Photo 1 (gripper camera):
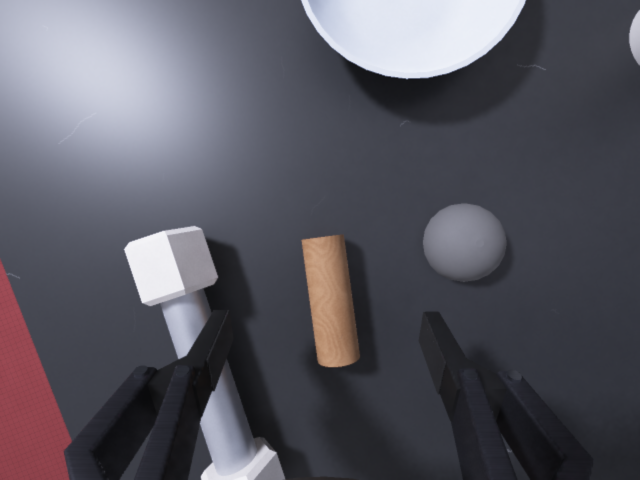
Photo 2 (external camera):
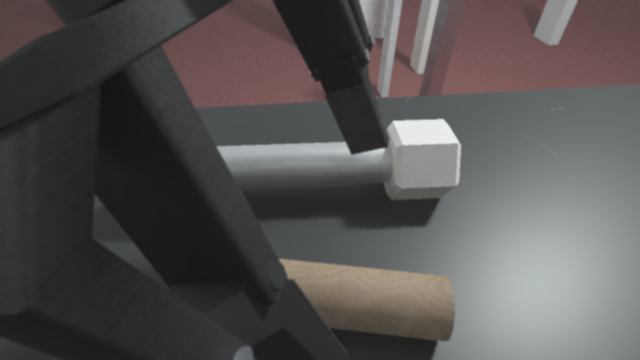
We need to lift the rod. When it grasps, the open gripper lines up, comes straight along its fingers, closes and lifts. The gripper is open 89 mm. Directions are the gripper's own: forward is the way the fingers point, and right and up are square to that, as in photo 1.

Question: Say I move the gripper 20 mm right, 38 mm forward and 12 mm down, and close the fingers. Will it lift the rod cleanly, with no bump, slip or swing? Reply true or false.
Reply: true

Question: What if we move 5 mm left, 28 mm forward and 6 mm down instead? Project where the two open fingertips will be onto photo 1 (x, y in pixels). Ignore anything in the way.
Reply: (236, 299) and (396, 301)
